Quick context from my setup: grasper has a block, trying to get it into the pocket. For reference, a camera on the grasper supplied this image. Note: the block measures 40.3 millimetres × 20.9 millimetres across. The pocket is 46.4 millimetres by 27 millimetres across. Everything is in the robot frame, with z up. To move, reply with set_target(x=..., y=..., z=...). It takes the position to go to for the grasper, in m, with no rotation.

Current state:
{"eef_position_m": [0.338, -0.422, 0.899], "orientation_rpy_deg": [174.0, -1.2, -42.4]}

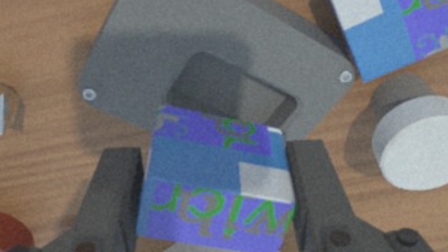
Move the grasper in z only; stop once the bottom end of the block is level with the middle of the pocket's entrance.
set_target(x=0.338, y=-0.422, z=0.871)
